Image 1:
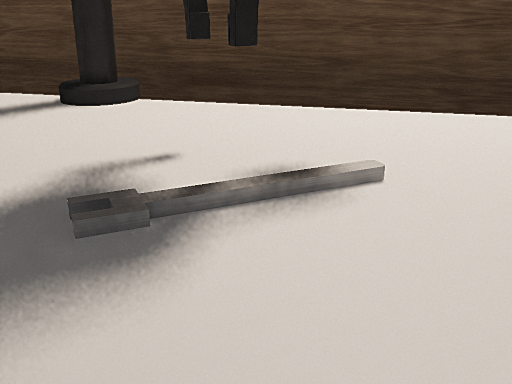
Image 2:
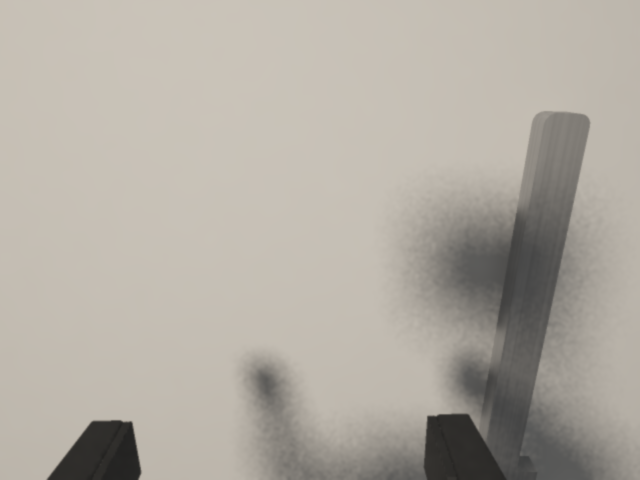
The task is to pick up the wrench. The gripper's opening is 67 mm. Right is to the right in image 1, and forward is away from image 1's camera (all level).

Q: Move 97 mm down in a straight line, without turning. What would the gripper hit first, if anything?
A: The table
